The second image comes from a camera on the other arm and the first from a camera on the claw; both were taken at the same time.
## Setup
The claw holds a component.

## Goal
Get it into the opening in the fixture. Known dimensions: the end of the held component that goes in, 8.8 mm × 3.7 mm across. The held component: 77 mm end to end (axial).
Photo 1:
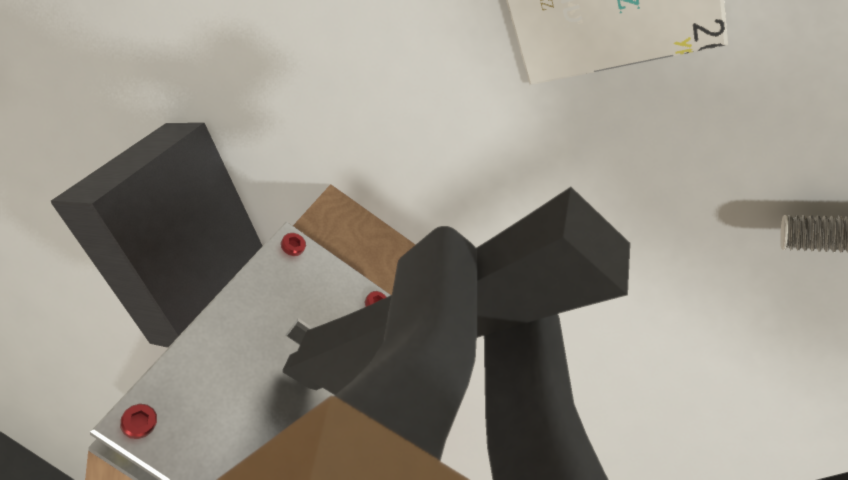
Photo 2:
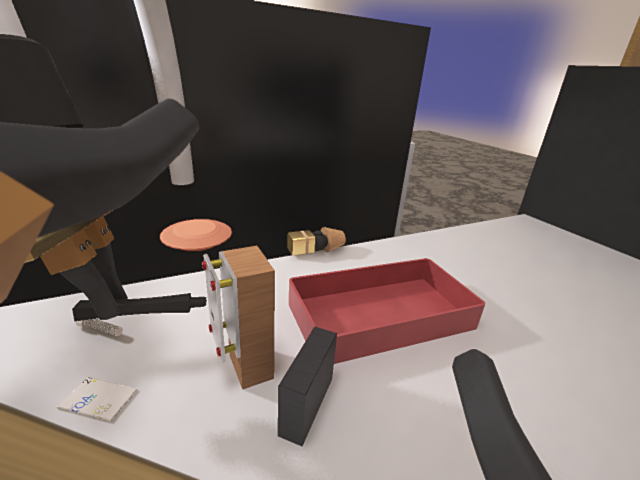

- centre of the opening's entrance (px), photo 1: [310, 339]
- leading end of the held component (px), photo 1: [298, 374]
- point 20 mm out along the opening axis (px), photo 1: [340, 298]
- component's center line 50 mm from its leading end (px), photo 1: [452, 306]
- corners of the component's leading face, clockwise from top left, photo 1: [288, 360], [314, 376], [308, 388], [282, 372]
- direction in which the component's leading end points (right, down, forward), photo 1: [-0.63, 0.37, 0.68]
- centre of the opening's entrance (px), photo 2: [212, 314]
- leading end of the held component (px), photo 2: [206, 301]
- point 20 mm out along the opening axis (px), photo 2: [181, 321]
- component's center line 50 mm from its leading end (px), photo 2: [125, 307]
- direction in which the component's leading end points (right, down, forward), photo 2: [0.97, -0.03, 0.24]
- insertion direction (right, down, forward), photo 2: [0.89, -0.15, 0.44]
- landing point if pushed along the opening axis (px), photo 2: [210, 300]
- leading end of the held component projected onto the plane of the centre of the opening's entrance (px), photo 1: [295, 379]
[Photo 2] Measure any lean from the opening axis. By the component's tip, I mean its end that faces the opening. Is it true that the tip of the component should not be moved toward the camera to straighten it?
Yes
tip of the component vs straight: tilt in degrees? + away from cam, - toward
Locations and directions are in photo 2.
-11°
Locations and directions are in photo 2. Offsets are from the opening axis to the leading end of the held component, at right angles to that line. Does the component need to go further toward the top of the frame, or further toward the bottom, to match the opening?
Further toward the bottom
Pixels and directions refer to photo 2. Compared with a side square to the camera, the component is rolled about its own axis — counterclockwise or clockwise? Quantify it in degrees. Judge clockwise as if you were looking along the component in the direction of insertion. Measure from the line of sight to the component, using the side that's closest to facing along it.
Hard to tell from this view: probably between 53° clockwise and 17° clockwise. A closer look or another angle would help.
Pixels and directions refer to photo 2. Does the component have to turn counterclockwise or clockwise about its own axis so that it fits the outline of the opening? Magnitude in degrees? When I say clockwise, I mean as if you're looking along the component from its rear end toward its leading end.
clockwise, 10°
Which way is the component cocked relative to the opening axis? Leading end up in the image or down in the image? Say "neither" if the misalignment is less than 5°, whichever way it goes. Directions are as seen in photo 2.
down
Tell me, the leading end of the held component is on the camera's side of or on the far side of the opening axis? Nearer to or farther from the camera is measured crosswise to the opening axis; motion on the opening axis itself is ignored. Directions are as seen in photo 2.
camera's side
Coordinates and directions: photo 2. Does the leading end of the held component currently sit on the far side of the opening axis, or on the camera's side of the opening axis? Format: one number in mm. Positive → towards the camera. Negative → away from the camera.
4
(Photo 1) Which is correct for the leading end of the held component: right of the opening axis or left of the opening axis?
left
